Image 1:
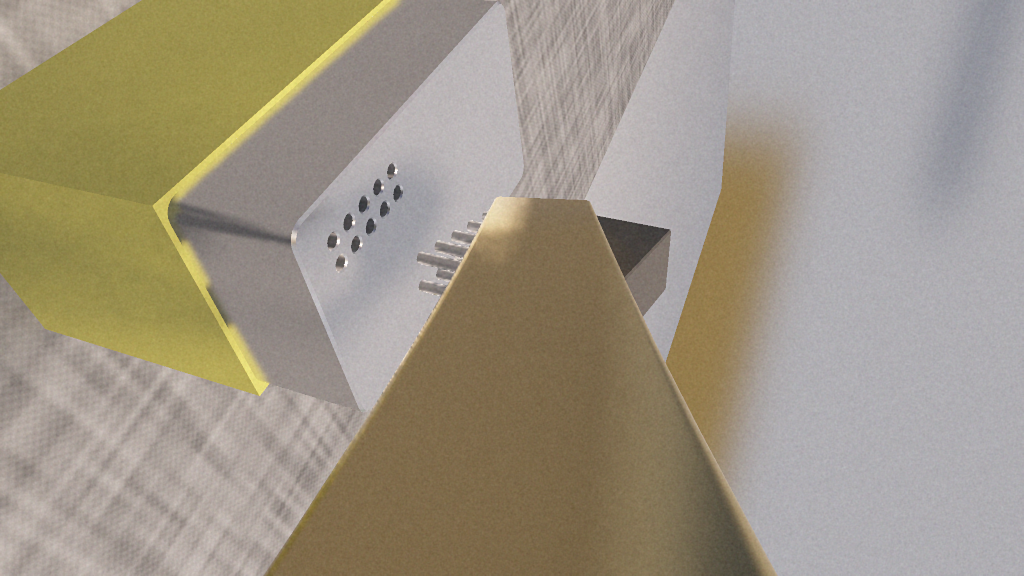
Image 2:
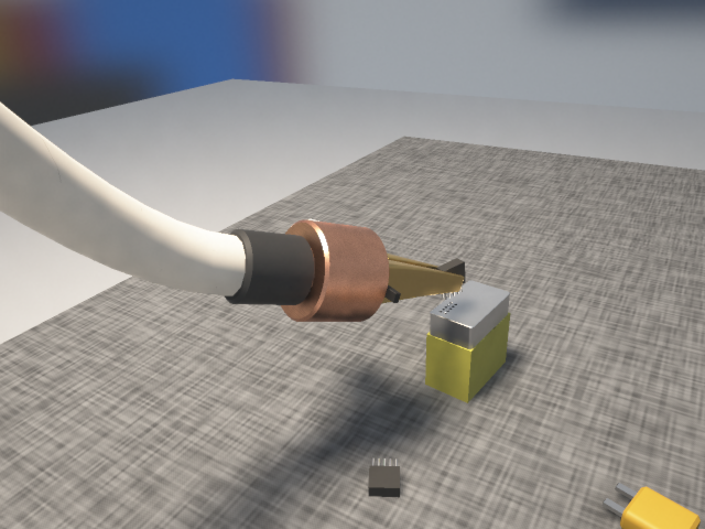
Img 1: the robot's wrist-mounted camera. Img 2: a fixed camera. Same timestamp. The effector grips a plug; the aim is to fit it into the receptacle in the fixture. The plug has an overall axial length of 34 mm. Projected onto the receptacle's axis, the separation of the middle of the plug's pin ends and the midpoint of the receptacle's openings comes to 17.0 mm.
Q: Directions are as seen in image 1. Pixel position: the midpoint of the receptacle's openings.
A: x=367, y=215
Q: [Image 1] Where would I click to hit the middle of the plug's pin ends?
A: x=454, y=249
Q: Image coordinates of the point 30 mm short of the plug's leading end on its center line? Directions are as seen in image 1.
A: x=615, y=286
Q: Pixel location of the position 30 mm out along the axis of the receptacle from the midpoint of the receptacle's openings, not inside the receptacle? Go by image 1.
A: x=521, y=245
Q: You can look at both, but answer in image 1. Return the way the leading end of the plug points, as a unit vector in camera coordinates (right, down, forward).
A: [-0.87, -0.22, 0.44]
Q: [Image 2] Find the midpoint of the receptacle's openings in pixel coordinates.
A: x=448, y=307
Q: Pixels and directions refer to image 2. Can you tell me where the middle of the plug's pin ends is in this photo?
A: x=452, y=294
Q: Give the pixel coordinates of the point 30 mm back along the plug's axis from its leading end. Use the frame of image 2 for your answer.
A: x=450, y=268
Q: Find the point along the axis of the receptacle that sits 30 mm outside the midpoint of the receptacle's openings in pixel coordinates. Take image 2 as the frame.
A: x=449, y=281
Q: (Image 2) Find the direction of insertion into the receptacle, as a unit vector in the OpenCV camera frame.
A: [0.04, 0.89, 0.45]
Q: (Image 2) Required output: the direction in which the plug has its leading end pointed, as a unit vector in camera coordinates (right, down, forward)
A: [0.13, 0.87, 0.48]
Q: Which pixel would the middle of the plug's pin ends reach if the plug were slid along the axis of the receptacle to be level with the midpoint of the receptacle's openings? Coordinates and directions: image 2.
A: x=451, y=309
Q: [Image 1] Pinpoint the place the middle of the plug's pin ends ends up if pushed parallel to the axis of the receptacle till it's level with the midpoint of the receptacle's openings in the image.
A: x=372, y=232
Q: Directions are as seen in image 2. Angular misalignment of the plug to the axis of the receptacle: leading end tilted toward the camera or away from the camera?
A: away
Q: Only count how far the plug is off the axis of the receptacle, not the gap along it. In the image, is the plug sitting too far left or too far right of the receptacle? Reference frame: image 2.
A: Right
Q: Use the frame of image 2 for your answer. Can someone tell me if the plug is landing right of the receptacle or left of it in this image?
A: It's landing right of it.
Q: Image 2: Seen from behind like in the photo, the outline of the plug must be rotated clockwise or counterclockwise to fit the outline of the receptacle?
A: counterclockwise
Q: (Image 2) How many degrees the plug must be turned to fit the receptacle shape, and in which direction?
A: 18° counterclockwise
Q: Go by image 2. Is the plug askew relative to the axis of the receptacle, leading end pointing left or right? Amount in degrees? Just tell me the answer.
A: right, 5 degrees
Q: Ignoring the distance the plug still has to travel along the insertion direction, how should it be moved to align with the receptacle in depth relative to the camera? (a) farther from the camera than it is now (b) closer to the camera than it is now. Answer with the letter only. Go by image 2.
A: a
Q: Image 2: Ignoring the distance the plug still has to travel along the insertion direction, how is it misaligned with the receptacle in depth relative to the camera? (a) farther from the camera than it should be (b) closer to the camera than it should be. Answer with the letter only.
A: b
